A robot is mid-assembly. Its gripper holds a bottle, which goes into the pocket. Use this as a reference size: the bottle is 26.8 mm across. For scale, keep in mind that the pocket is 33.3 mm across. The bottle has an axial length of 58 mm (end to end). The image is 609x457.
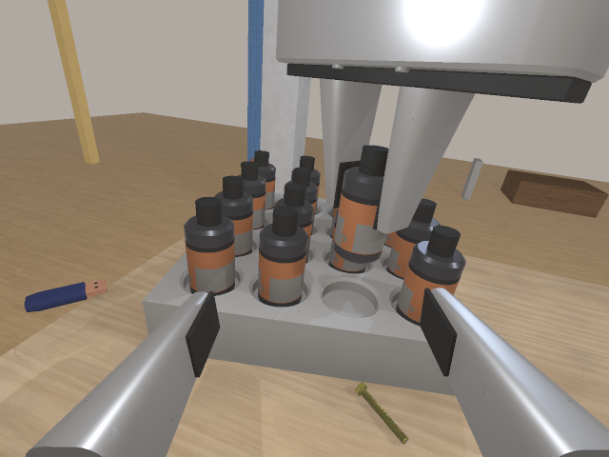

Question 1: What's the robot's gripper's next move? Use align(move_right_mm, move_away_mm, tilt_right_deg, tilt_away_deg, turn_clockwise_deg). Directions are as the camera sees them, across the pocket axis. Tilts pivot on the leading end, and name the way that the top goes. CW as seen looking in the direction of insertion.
align(1.3, -2.2, 0, 0, 0)
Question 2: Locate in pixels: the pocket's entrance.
[350, 295]
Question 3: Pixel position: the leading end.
[356, 252]
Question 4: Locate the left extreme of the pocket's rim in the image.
[322, 289]
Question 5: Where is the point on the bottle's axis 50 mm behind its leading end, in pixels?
[373, 164]
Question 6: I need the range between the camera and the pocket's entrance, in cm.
18.5 cm
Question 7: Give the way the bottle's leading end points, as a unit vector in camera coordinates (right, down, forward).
[-0.09, 0.89, 0.44]
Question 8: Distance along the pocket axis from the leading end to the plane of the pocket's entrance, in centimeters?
2.83 cm
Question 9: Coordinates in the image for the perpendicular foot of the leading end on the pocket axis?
[358, 254]
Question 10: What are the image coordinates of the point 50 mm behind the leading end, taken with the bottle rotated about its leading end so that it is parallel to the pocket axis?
[373, 164]
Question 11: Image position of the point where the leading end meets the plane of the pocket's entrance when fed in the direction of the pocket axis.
[348, 292]
